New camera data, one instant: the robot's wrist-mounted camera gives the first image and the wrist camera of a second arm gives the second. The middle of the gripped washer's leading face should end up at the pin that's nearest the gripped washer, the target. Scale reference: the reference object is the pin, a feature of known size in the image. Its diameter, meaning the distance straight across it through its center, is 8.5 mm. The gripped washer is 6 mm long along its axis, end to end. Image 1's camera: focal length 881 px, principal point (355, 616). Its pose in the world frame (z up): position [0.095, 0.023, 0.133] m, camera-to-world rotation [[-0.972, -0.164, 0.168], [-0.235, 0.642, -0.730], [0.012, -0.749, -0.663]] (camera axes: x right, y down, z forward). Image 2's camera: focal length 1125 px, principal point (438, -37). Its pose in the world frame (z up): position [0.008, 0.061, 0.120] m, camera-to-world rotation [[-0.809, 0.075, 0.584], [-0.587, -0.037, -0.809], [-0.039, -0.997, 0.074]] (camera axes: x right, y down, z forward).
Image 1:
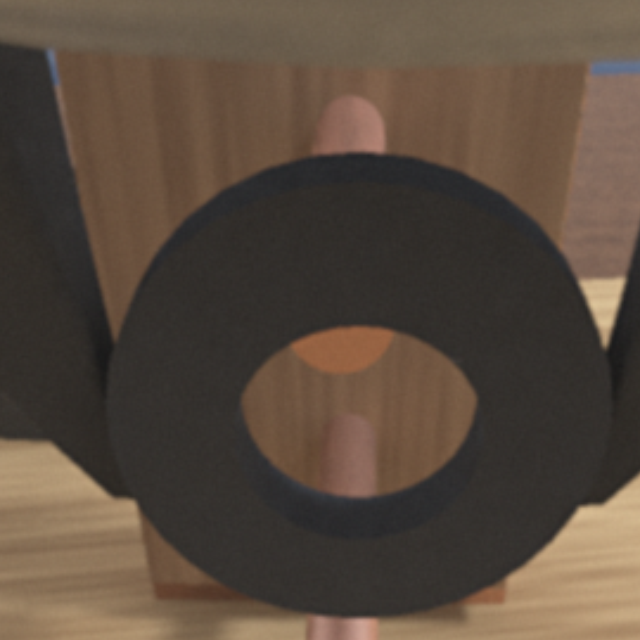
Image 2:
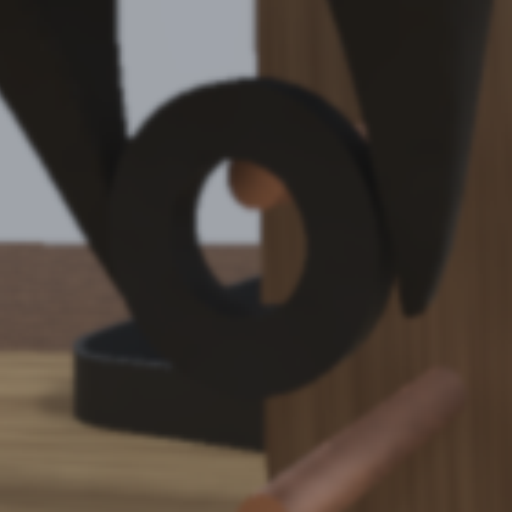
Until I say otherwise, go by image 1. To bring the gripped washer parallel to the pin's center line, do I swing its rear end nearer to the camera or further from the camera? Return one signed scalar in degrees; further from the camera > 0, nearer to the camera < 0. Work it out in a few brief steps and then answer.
If it were straight, the gripped washer would be seen about 28° from end-on
It's seen about 31° from end-on
Its rear end leans 31 - 28 = 3° further from the camera, so its leading end points nearer to the camera
Answer: -3
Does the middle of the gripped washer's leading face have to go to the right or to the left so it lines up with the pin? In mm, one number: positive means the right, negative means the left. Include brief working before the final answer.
Leading end at (358, 402), pin at (339, 321)
Gap along the axis ≈ 1.3 mm
Pushed straight on, it lands at (359, 395)
Its miss has a component of 22.3 px to the right
Scale that way ≈ 12.64 px/mm
Offset = 22.3 / 12.64 = 1.8 mm
Answer: -1.8
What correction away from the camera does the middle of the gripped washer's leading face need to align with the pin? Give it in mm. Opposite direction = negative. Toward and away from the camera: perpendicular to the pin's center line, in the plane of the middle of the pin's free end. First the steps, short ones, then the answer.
Image 1: leading end at (358, 402), pin at (339, 321)
Image 2: leading end at (261, 227), pin at (254, 176)
Let g be the gap along the axis, d the offset away from image 1's camera, and s the offset to the right in image 1
s ≈ 1.8 mm
In image 1 it looks 6.0 mm out along the axis: 0.39 g + 0.92 d - 0.03 s = 6.0
In image 2 it looks 0.4 mm out along the axis: 0.54 g + 0.18 d - 0.82 s = 0.4
Solving: g = 1.5 mm, d = 5.9 mm
Answer: -5.9
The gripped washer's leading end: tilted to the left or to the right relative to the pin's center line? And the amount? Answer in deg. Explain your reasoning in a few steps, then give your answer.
Leading end at (358, 402)
10 mm back along its center line: (359, 476)
If it were straight, that would be at (357, 469)
The difference has a component of 1.6 px to the right
At about 13.88 px/mm, that's 1.6 / 13.88 = 0.1 mm
Its rear end leans asin(0.1 / 10) = 1° that way, so its leading end points to the left
Answer: 1° left
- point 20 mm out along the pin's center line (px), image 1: (331, 459)
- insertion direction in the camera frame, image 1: [0.01, -0.66, 0.75]
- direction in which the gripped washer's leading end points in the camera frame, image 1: [0.00, -0.71, 0.71]
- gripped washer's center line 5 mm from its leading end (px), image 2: (239, 237)
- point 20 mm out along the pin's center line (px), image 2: (155, 198)
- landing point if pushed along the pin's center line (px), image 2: (267, 226)
